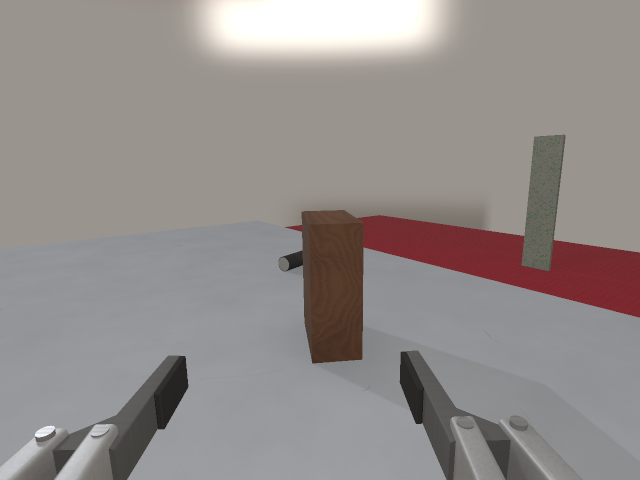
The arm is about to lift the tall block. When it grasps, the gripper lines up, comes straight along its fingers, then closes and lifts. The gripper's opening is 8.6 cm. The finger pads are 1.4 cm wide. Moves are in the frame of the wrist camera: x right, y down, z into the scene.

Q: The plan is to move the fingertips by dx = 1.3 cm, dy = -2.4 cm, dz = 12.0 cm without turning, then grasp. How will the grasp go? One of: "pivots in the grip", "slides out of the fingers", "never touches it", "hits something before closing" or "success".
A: success

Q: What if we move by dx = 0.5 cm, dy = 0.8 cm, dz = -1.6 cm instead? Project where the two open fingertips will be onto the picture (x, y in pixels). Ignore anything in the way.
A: [186, 407] and [423, 402]

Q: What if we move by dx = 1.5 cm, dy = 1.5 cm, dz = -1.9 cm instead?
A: [210, 432] and [452, 427]
